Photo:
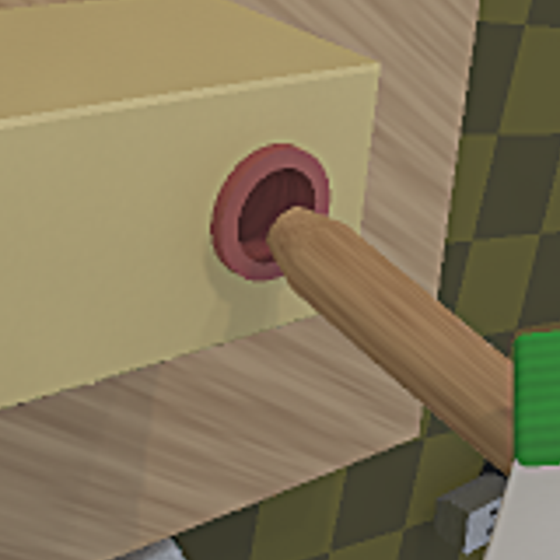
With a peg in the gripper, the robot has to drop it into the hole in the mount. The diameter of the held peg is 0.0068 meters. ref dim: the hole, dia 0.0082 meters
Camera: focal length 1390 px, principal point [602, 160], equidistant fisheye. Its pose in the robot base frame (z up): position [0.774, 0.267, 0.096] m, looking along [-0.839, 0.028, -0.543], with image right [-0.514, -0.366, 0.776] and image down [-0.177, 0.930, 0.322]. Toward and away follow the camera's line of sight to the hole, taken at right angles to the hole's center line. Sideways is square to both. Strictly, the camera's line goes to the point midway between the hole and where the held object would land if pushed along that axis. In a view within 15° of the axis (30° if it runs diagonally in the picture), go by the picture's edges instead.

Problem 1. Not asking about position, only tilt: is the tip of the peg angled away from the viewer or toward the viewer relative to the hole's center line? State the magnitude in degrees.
17° toward

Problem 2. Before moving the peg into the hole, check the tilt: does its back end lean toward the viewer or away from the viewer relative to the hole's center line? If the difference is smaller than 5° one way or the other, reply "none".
away

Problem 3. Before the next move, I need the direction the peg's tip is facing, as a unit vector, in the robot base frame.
[0.24, -0.24, -0.94]

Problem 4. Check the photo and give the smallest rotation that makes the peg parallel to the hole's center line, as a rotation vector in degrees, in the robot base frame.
[14, 14, 0]

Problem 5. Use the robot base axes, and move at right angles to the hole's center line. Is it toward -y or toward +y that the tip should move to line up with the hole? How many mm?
0.6 mm -y

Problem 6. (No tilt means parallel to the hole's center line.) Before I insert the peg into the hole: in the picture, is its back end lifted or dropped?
Dropped

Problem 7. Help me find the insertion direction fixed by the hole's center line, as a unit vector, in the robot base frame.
[0.00, 0.00, -1.00]
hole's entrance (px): [277, 216]
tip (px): [285, 227]
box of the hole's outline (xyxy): [237, 168, 315, 263]
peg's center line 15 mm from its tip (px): [419, 342]
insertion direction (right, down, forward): [-0.78, -0.32, 0.54]
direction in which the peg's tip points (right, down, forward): [-0.76, -0.57, 0.31]
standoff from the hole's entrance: 0.8 mm
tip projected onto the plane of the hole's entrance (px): [278, 223]
